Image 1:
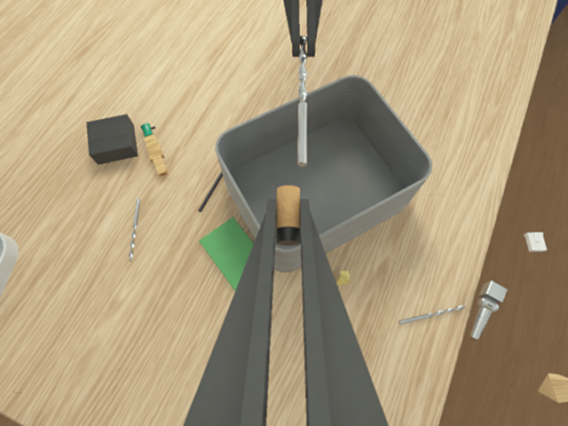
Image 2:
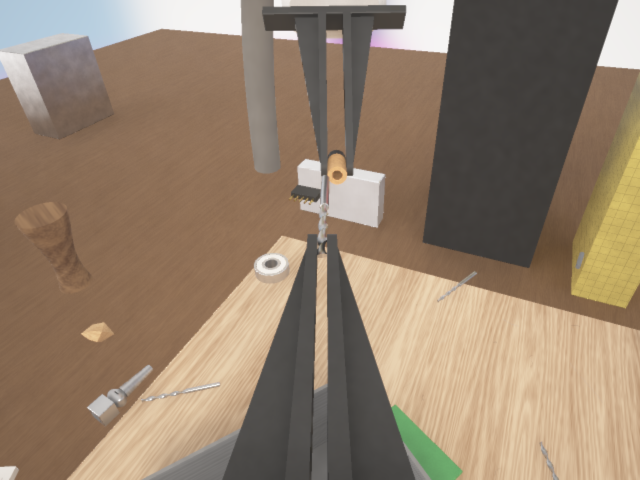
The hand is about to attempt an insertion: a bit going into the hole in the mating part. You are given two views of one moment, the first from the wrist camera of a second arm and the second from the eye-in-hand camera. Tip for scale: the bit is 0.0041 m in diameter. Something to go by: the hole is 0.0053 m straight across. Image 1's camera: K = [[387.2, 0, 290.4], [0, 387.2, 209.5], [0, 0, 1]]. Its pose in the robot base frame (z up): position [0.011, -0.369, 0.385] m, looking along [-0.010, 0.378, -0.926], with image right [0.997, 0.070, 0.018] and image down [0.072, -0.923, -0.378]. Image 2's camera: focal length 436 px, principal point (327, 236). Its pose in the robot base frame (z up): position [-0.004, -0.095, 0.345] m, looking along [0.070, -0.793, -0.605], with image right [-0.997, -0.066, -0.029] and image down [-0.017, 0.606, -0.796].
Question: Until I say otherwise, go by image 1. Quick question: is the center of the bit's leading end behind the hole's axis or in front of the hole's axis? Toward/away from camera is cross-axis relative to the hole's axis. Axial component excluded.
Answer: in front
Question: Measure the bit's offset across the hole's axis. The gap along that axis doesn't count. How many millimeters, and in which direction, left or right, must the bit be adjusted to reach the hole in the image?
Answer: 6.2 mm, left
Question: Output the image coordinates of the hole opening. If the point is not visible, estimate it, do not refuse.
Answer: (288, 189)
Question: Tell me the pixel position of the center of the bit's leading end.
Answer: (302, 164)
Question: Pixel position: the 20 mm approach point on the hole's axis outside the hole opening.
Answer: (288, 148)
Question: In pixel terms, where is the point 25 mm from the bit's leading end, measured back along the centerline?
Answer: (302, 114)
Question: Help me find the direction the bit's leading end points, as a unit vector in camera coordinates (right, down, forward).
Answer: [-0.02, 0.95, -0.30]
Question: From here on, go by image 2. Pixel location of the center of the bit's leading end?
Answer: (325, 178)
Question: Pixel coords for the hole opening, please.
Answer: (337, 175)
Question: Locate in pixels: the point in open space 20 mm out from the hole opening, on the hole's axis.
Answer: (338, 192)
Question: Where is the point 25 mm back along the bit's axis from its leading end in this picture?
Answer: (324, 201)
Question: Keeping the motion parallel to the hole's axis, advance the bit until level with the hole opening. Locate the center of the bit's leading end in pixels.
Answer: (325, 170)
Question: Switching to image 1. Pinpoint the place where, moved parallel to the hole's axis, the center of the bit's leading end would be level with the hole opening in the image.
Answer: (302, 186)
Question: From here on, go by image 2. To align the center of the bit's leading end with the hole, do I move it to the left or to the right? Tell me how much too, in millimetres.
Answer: 6.1 mm right
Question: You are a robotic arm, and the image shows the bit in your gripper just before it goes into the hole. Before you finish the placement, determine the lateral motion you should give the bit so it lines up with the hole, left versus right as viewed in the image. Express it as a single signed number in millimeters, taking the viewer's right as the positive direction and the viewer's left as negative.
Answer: +6.1 mm
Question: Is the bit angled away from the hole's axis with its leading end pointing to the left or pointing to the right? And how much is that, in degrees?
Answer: 1 degree right
